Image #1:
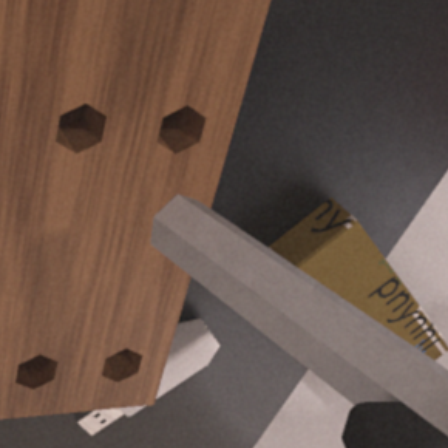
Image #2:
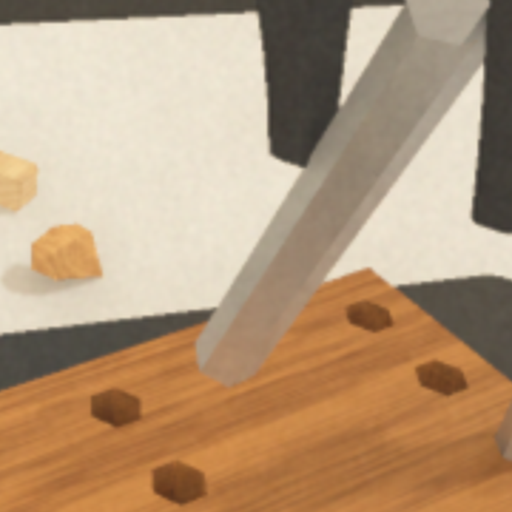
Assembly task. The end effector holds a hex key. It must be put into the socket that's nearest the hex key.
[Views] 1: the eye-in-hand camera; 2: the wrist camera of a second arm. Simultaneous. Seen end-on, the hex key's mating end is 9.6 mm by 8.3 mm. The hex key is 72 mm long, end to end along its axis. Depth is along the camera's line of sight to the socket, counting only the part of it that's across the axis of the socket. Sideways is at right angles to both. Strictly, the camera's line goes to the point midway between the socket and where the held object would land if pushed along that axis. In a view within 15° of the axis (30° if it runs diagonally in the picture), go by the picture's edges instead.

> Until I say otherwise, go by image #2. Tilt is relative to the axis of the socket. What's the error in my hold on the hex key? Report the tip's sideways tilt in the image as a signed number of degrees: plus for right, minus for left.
-13.3°

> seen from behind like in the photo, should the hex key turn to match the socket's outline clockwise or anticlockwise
clockwise

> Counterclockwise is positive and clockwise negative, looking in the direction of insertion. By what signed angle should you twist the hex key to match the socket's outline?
-7.2°
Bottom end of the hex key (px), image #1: (171, 219)
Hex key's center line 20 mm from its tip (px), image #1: (279, 299)
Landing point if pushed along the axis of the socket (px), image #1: (103, 128)
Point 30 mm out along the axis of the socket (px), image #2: (205, 343)
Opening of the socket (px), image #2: (179, 482)
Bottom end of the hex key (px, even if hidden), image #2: (223, 361)
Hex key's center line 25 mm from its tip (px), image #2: (293, 257)
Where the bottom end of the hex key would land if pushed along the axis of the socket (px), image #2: (194, 499)
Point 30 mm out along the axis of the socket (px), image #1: (144, 221)

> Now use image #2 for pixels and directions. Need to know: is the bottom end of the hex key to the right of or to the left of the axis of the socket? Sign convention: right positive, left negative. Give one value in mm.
3.0

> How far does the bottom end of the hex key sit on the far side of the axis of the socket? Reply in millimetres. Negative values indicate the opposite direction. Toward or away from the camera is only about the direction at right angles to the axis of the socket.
-3.0

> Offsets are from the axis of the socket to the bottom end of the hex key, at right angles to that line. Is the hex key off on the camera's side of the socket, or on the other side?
the camera's side
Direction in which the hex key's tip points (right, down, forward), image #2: [-0.20, 0.51, 0.83]

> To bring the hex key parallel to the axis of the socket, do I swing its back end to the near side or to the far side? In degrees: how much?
Far side, 13.5°
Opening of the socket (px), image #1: (81, 129)

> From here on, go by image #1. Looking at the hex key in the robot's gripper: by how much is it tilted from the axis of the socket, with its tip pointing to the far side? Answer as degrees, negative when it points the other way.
-11.9

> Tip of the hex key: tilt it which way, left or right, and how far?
14.7° to the right

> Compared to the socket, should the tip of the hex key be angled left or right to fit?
Right.
